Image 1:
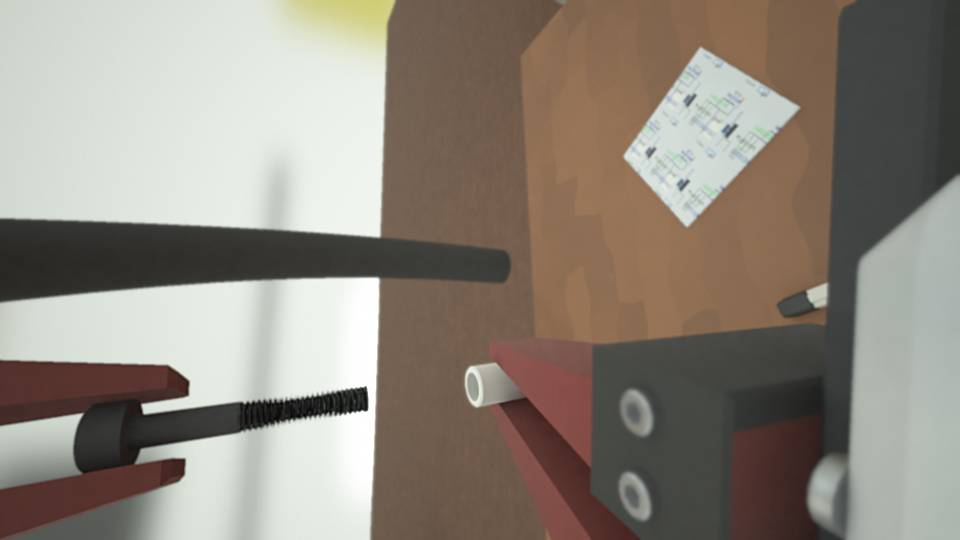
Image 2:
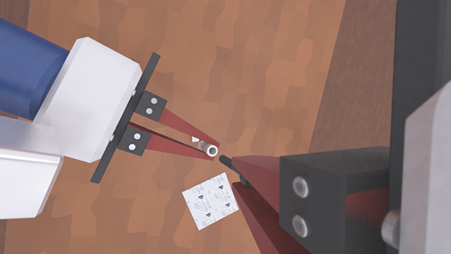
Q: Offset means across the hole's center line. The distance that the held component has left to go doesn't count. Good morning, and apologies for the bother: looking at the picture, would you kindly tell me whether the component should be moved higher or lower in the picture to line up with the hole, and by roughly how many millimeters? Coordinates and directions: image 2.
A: Higher, by 1 mm
